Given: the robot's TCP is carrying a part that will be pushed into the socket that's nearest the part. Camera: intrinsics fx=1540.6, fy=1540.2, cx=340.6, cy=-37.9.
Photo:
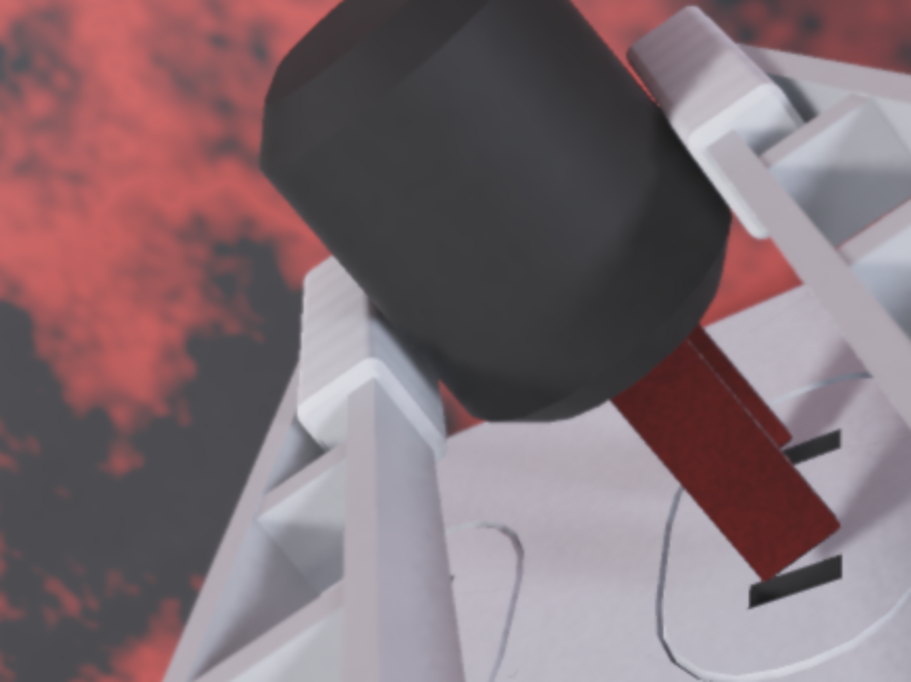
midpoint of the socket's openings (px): x=796, y=514
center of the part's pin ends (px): x=779, y=504
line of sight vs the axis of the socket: 56°
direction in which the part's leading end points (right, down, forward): [0.64, 0.76, 0.08]
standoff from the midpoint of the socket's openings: 2.1 mm
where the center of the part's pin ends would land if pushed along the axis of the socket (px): x=796, y=526
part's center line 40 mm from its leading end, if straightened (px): x=442, y=54
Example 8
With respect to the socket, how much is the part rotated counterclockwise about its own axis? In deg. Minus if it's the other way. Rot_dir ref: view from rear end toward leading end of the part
20
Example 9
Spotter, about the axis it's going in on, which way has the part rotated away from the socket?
Counterclockwise
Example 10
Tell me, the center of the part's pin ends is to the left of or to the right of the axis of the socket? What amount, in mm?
left, 0.5 mm
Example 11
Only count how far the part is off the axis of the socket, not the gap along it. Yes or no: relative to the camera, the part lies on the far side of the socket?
No
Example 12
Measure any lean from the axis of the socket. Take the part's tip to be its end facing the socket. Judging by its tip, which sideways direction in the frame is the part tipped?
Right
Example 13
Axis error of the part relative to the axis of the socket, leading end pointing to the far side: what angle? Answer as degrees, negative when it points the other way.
-4
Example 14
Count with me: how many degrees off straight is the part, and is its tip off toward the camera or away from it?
4 degrees, toward the camera.
